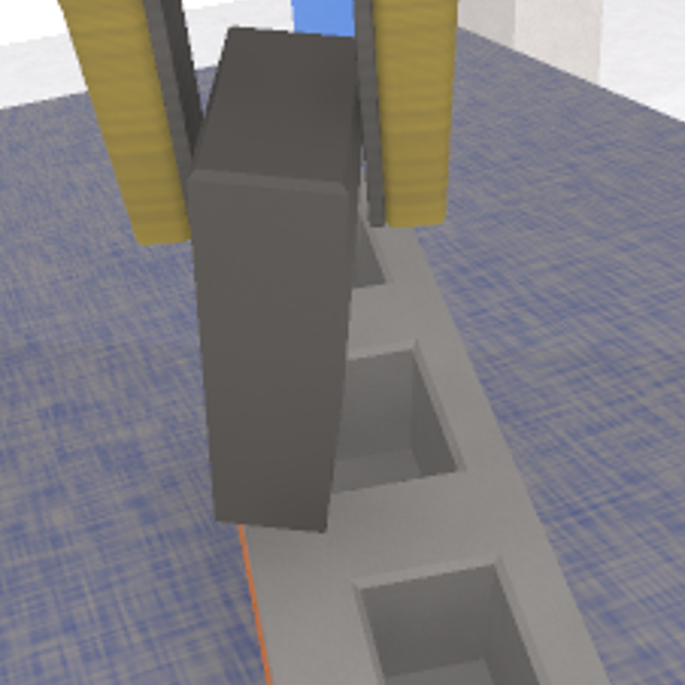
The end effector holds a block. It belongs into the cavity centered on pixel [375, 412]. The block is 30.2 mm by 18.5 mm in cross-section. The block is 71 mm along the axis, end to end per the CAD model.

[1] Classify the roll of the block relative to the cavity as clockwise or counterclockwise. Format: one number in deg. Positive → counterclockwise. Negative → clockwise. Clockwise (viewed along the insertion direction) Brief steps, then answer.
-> Across its tip, its midline runs from [234, 453] to [329, 463]
Matched to the cavity, that would run from [234, 464] to [329, 452]
So it's rolled about 17° clockwise
So: -17
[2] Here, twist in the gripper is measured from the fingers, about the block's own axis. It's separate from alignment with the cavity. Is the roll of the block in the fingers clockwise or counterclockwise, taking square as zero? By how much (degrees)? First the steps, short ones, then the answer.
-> Across its tip, its midline runs from [234, 453] to [329, 463]
Square in the fingers, that would run from [234, 456] to [329, 460]
So it's rolled about 5° clockwise
So: Clockwise, 5°
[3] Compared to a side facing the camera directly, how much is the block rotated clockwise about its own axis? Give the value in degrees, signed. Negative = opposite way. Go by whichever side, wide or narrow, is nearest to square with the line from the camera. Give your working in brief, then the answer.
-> Across its tip, its midline runs from [234, 453] to [329, 463]
Square to the camera, that would run from [233, 457] to [329, 458]
So it's rolled about 7° clockwise
So: 7
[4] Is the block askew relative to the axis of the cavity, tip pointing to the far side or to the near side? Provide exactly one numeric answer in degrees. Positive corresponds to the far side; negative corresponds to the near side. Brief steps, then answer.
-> If it were straight, the block would be seen about 45° from end-on
It's seen about 37° from end-on
Its tail end leans 45 - 37 = 8° to the near side, so its tip points to the far side
So: 8
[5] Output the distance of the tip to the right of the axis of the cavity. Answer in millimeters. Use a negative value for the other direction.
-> -17.2
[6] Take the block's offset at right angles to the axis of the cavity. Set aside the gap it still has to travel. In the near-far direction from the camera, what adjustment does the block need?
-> Move it farther from the camera.
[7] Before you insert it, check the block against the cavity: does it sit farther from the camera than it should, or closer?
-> Closer
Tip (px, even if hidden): [282, 458]
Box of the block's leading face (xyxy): [221, 391, 337, 531]
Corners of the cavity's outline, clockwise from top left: [300, 363], [411, 344], [458, 466], [333, 488]
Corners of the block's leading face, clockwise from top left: [246, 391], [337, 401], [320, 531], [221, 520]
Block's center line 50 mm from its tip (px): [283, 234]
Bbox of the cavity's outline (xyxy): [300, 344, 458, 488]
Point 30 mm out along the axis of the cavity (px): [371, 277]
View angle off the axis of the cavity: 47°
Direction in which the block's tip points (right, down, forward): [-0.03, 0.57, 0.82]
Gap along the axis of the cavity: 3.2 mm
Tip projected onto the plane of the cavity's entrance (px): [283, 471]
